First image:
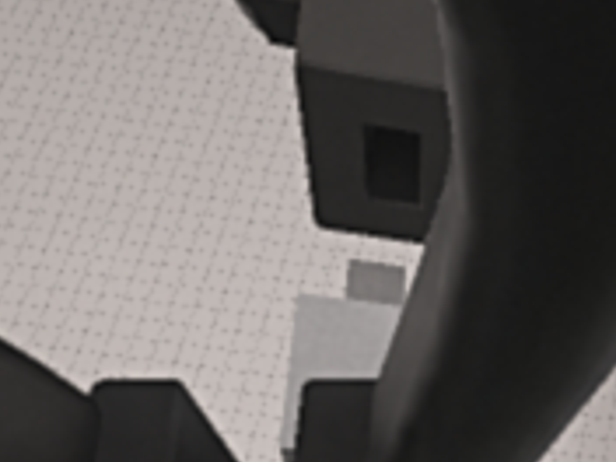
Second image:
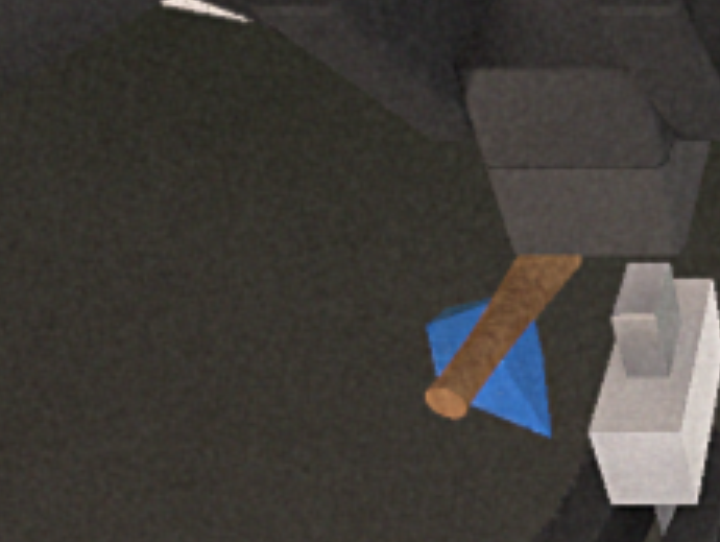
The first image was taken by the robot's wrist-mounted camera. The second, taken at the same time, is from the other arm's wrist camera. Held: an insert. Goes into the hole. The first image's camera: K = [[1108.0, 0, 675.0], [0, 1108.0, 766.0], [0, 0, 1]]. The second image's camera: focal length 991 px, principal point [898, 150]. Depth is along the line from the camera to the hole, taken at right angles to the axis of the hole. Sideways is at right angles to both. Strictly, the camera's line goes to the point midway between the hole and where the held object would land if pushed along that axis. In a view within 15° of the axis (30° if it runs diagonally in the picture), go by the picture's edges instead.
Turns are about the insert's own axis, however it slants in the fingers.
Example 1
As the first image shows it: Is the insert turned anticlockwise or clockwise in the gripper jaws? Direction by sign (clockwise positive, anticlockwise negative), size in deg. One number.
13

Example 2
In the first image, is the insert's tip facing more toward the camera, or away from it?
away

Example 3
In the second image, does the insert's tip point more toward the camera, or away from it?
toward

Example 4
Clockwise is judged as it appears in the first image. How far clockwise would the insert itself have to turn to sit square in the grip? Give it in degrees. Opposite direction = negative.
-13
